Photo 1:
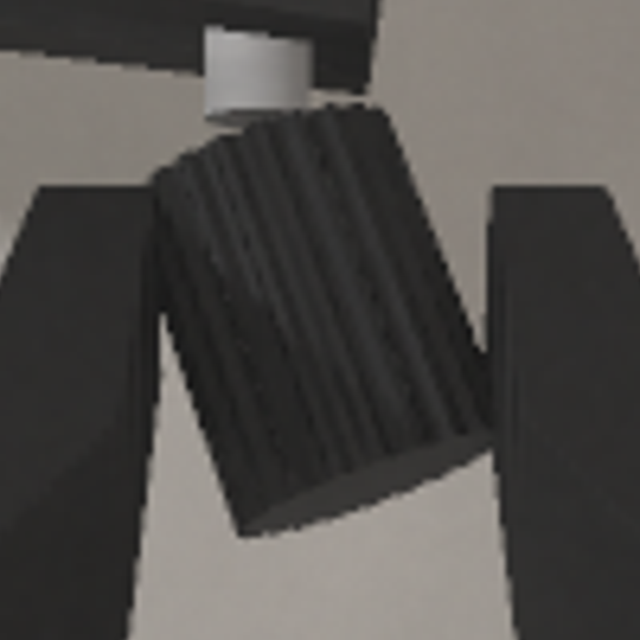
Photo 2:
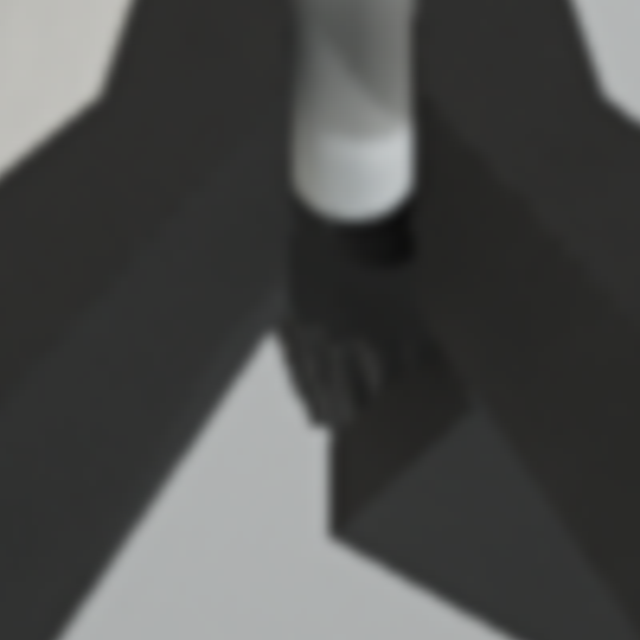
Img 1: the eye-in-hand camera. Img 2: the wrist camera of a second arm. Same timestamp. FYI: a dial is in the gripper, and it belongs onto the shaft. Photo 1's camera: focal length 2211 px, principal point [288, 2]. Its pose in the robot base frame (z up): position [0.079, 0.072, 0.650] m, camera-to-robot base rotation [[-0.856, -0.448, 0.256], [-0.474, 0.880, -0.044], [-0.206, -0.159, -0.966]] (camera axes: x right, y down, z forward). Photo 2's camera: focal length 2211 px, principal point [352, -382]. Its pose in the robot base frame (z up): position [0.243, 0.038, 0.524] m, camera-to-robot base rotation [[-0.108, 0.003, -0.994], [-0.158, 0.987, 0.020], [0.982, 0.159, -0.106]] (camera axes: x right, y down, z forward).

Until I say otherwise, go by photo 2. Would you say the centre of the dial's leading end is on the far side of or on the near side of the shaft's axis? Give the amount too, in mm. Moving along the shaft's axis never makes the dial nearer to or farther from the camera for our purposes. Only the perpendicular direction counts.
0.2 mm to the far side

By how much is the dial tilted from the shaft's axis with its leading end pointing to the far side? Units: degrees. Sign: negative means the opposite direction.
-20

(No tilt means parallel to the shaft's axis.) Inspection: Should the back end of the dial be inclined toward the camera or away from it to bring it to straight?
The back end should be inclined 20° toward the camera.

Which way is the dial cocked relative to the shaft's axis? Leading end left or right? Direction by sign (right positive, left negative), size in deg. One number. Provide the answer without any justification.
-6

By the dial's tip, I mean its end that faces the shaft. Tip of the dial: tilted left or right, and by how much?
Left by 6°

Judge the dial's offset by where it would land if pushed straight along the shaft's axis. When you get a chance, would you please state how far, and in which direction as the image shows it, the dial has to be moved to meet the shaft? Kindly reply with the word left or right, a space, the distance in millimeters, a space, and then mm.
left 1.9 mm

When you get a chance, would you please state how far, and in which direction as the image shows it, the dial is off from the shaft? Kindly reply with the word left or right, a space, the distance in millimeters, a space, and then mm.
right 1.9 mm
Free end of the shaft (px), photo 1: [257, 119]
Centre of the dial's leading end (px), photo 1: [258, 164]
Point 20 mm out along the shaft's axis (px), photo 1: [255, 444]
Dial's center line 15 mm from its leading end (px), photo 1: [342, 393]
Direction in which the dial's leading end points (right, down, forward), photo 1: [-0.34, -0.88, 0.34]
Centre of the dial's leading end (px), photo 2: [383, 213]
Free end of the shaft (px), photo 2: [351, 175]
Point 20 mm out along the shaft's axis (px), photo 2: [351, 406]
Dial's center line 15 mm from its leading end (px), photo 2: [404, 312]
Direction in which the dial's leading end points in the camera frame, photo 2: [-0.10, -0.64, -0.76]
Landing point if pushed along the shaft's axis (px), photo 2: [383, 173]
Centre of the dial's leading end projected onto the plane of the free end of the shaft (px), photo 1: [258, 113]
